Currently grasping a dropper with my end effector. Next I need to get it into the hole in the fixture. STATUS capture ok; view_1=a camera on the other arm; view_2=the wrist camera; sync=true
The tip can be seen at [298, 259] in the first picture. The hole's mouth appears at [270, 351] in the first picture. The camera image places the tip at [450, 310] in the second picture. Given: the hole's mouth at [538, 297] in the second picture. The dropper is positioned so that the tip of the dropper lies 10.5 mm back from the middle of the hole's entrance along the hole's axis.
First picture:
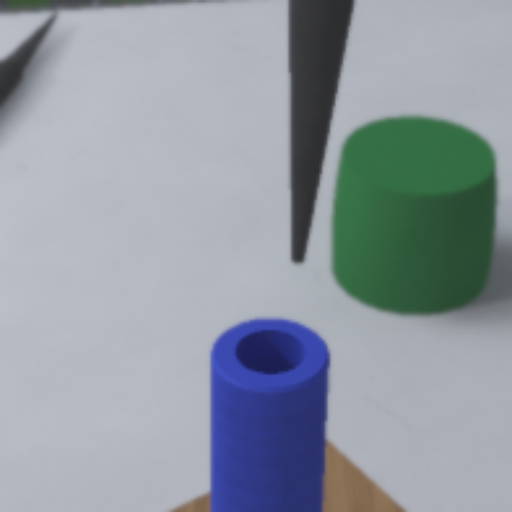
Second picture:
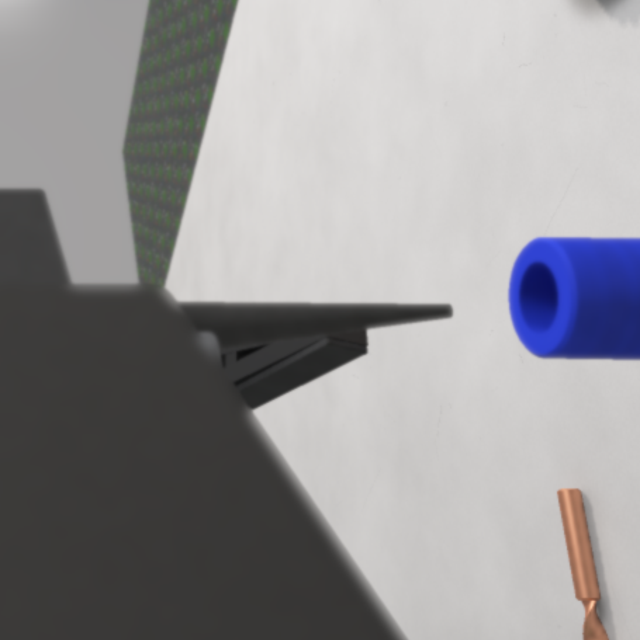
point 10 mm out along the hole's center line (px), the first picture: [272, 274]
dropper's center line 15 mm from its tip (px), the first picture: [308, 144]
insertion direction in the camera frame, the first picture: [-0.04, 0.86, 0.50]
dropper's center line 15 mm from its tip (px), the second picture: [298, 320]
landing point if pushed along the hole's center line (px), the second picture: [554, 312]
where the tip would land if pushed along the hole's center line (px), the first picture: [295, 339]
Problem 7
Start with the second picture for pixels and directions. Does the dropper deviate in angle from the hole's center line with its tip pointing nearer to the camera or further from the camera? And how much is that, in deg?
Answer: 4.4° nearer
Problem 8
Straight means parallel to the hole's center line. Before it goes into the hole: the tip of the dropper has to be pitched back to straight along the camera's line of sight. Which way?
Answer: Away from the lens
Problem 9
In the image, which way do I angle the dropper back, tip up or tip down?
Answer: Tip down
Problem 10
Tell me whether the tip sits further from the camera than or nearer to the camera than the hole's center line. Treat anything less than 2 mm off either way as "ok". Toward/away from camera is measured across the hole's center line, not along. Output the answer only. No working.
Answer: nearer
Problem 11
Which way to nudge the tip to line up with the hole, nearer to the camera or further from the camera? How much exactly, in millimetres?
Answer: 3.0 mm further
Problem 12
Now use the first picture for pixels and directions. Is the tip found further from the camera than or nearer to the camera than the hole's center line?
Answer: further
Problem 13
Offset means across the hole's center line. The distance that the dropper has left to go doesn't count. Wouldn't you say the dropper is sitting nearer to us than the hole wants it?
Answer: No
